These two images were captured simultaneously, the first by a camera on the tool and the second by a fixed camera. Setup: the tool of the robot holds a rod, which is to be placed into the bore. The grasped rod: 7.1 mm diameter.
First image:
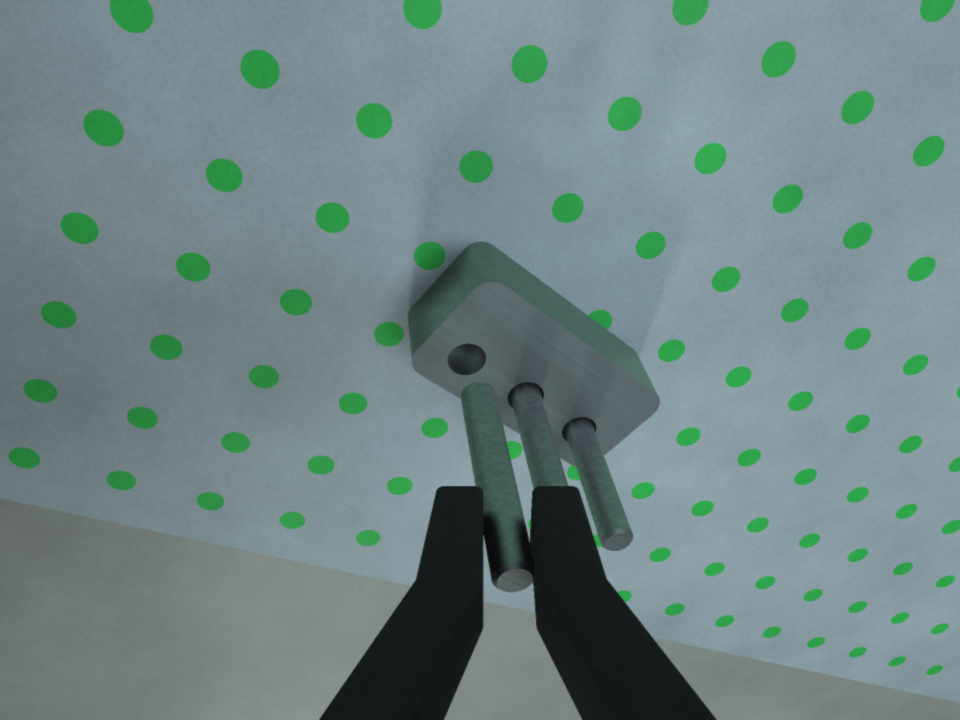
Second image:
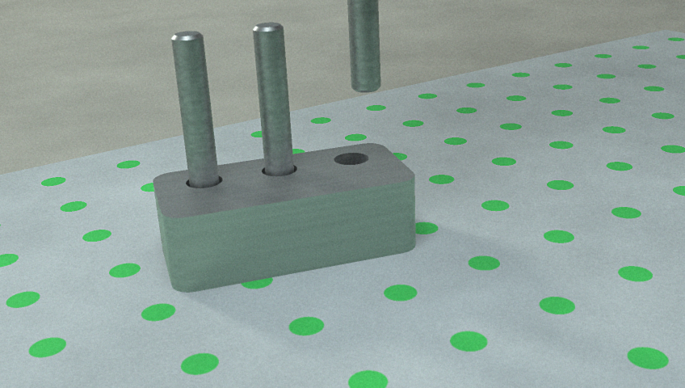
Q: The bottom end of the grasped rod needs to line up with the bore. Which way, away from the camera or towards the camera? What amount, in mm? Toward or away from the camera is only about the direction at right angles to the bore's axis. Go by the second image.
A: Away, 3 mm

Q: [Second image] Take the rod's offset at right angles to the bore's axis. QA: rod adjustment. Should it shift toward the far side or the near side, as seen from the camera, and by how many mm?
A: Far side, 3 mm
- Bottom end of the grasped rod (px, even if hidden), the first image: (477, 393)
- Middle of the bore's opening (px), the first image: (466, 359)
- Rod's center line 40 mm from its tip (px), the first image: (508, 549)
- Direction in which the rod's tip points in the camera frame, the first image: [-0.13, -0.59, 0.80]
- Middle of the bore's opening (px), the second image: (351, 158)
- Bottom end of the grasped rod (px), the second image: (366, 89)
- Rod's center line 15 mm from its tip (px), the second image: (363, 26)
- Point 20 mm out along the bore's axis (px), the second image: (347, 81)
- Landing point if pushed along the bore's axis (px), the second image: (368, 161)
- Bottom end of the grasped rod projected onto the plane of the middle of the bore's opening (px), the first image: (467, 340)
